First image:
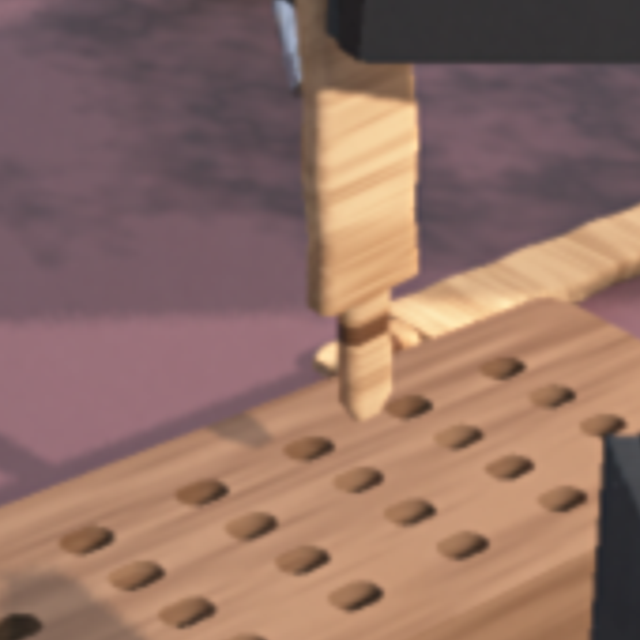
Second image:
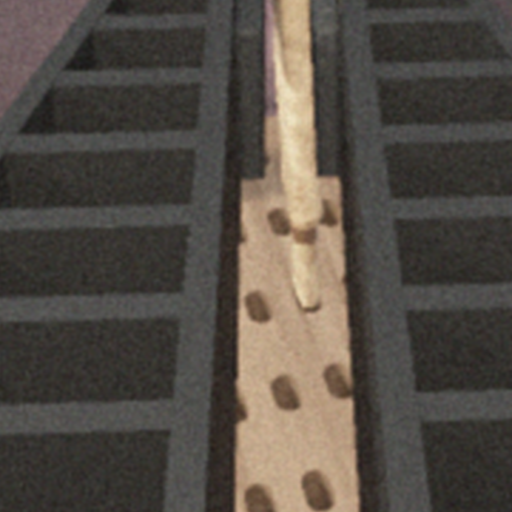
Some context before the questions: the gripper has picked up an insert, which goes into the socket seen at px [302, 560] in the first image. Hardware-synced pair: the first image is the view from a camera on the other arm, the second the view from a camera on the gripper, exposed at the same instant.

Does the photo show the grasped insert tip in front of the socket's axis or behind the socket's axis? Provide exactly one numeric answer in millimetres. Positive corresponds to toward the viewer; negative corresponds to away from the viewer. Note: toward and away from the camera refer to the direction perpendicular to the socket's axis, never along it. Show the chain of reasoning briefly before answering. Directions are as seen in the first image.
The first image: leading end at (365, 412), socket at (302, 560)
The second image: leading end at (308, 300), socket at (258, 306)
Let g be the gap along the axis, d the offset away from the first image's camera, and s the offset to the right in the first image
s ≈ 3.8 mm
In the first image it looks 15.2 mm out along the axis: 0.84 g + 0.55 d = 15.2
In the second image it looks 0.7 mm out along the axis: 0.69 g - 0.43 d - 0.59 s = 0.7
Solving: g = 11.0 mm, d = 10.8 mm
=> -10.8
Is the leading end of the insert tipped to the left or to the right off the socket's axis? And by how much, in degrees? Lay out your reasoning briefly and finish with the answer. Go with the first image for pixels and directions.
Leading end at (365, 412)
30 mm back along its center line: (359, 157)
If it were straight, that would be at (409, 134)
The difference has a component of 45.4 px to the left
At about 10.94 px/mm, that's 45.4 / 10.94 = 4.1 mm
Its rear end leans asin(4.1 / 30) = 8° that way, so its leading end points to the right
=> right, 8 degrees
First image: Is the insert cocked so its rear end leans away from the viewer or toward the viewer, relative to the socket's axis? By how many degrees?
toward, 10 degrees
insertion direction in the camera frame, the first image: [-0.09, 0.86, 0.50]
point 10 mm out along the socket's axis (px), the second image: (258, 254)
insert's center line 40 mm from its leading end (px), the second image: (291, 20)
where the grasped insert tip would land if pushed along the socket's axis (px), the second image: (307, 360)
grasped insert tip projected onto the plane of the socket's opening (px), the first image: (350, 507)
